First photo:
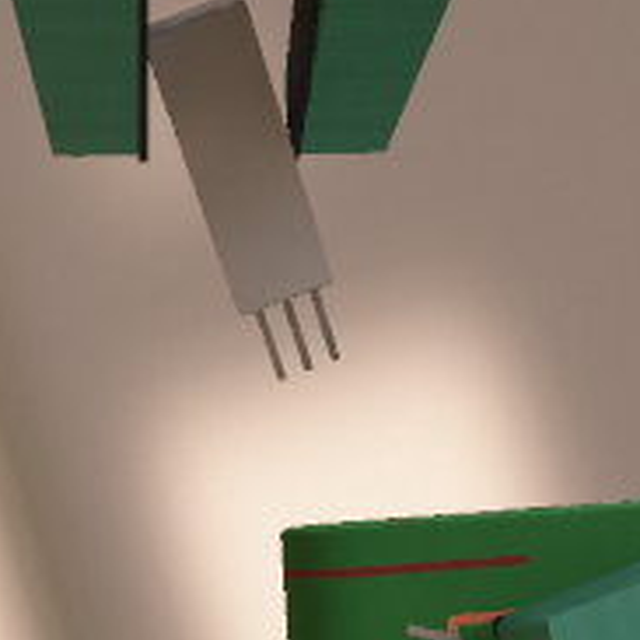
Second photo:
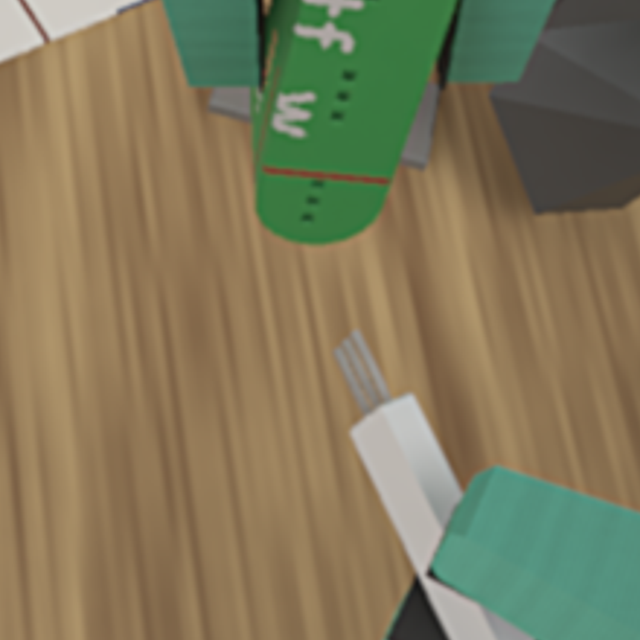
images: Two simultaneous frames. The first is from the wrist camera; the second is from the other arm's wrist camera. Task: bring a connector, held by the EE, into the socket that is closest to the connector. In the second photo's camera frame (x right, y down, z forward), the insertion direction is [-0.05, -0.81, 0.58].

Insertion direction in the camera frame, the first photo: [0.07, 1.00, 0.04]
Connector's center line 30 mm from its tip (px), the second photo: [484, 625]
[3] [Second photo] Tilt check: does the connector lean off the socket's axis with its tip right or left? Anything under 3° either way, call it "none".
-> Left
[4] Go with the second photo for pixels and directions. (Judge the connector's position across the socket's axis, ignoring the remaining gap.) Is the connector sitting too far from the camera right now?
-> Yes
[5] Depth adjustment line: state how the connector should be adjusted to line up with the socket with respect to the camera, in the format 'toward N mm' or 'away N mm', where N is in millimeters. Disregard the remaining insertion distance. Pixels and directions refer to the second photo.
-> toward 4.4 mm
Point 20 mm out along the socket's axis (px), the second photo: [325, 364]
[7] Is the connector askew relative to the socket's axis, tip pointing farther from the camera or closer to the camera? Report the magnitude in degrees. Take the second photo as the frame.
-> Closer, 25°
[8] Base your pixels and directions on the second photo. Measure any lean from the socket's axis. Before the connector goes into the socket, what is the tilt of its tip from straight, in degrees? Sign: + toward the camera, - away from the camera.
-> +25°
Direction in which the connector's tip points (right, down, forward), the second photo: [-0.43, -0.89, 0.18]
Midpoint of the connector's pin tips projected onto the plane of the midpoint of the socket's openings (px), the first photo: [319, 527]
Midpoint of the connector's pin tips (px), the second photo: [344, 341]
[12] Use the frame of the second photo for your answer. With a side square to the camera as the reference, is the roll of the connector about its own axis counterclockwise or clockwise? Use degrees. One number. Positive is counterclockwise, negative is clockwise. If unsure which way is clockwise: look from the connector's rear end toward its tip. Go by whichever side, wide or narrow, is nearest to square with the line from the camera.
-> -26
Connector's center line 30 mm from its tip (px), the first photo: [203, 51]
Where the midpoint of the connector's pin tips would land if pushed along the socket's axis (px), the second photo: [334, 229]
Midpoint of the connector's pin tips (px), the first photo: [308, 368]
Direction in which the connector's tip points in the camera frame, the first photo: [0.33, 0.81, 0.49]
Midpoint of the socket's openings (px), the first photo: [354, 523]
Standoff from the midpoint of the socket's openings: 14.4 mm
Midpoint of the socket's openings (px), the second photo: [312, 202]
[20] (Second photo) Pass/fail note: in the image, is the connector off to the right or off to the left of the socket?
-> Off to the right
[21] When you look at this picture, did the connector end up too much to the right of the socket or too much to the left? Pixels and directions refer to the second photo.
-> right
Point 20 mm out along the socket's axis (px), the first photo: [339, 306]
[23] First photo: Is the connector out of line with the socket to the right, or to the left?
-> left
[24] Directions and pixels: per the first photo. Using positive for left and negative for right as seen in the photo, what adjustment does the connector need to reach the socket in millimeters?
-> -3.2 mm
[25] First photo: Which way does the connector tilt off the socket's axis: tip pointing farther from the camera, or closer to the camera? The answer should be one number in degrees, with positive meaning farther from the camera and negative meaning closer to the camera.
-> 30
